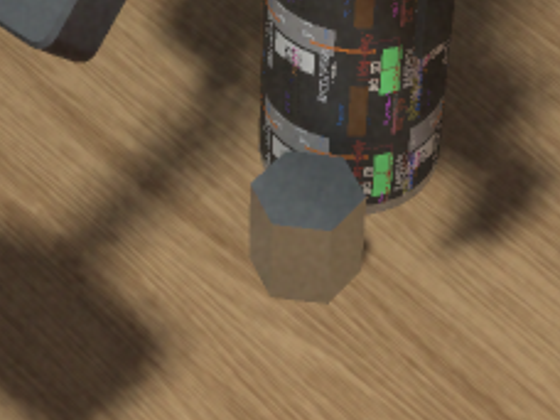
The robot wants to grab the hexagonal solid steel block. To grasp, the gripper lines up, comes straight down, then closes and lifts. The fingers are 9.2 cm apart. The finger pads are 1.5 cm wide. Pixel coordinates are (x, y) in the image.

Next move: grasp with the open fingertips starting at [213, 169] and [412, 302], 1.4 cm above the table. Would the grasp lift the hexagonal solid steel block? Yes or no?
Yes
